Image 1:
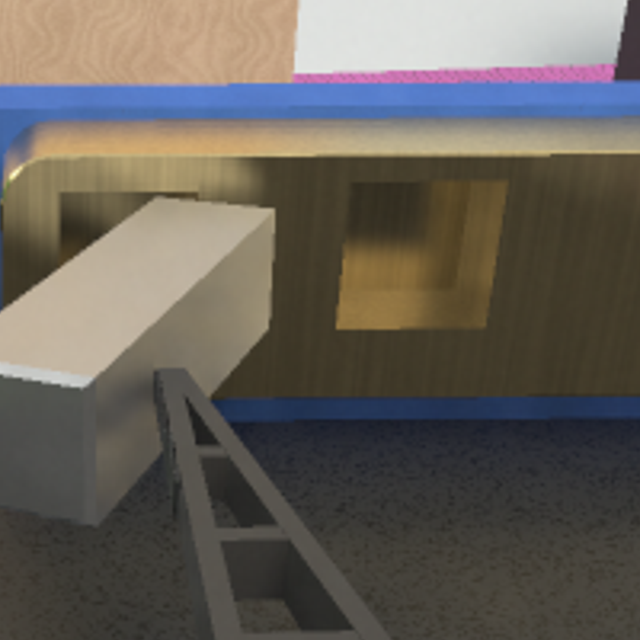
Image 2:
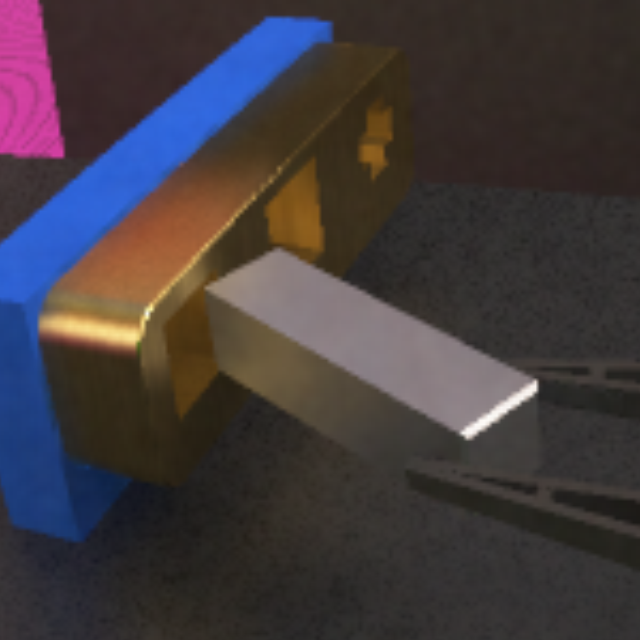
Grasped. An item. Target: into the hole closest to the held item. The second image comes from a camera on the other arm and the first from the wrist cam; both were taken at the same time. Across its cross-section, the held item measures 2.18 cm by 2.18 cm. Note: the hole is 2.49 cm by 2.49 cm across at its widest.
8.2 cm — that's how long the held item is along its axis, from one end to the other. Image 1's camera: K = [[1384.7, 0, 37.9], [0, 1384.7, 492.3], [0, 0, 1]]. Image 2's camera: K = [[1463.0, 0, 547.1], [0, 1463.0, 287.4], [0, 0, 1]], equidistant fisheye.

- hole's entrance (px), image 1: (127, 258)
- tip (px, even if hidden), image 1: (215, 260)
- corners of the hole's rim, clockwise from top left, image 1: (59, 192), (198, 191), (192, 322), (59, 323)
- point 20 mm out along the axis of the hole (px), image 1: (134, 297)
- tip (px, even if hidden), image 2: (244, 306)
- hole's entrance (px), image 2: (197, 343)
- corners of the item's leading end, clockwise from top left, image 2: (205, 288), (271, 253), (281, 323), (217, 359)
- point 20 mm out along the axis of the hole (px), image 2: (277, 358)
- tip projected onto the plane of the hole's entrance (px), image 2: (227, 303)
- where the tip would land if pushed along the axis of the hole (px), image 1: (212, 252)

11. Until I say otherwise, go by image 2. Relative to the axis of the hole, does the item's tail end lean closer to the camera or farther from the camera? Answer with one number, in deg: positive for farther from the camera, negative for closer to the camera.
-21

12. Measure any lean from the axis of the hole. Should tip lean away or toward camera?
toward

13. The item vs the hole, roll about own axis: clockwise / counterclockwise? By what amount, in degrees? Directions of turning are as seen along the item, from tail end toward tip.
counterclockwise, 1 degree

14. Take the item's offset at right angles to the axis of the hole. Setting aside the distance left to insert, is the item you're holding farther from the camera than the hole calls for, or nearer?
Farther

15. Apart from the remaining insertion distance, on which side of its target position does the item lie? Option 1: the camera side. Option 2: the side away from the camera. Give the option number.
2
